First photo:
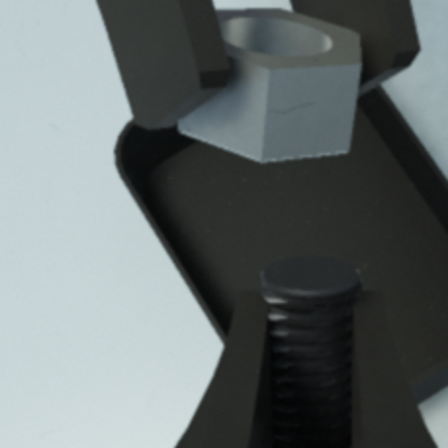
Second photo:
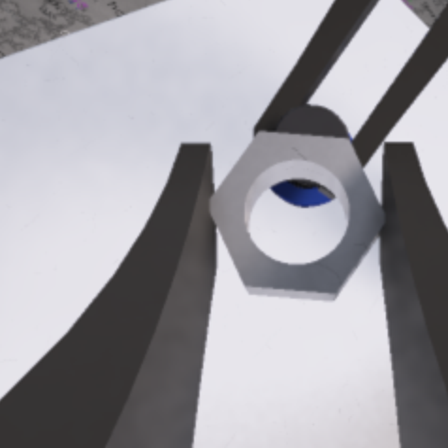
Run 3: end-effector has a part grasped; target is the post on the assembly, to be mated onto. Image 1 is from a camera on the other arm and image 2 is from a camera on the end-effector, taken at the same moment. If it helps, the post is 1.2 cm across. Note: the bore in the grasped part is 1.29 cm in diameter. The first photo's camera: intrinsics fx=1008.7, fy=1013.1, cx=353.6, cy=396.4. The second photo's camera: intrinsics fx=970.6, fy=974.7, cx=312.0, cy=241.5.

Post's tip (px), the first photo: (310, 272)
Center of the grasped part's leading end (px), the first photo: (266, 124)
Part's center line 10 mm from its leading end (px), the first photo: (274, 37)
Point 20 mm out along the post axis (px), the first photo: (309, 92)
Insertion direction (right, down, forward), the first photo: [-0.01, 0.88, 0.47]
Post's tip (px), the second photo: (311, 143)
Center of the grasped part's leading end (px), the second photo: (297, 226)
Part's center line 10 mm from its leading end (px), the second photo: (296, 211)
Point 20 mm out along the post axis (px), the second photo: (313, 133)
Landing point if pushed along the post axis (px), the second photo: (297, 224)
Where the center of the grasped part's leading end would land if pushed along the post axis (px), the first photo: (269, 241)

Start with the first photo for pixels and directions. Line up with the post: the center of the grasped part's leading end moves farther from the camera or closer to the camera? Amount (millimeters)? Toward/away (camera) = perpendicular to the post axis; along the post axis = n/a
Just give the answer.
Closer, 11 mm

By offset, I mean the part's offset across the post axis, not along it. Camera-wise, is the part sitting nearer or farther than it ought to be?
farther

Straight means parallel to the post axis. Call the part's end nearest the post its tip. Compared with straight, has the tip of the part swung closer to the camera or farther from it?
farther

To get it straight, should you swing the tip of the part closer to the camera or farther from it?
closer

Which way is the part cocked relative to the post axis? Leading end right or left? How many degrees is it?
Left, 7 degrees

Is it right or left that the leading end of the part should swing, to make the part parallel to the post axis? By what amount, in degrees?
Right, 7 degrees

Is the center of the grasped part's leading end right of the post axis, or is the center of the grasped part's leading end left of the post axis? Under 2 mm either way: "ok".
Left

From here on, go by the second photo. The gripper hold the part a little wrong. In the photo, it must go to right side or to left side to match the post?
Right side

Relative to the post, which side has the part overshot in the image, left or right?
Left
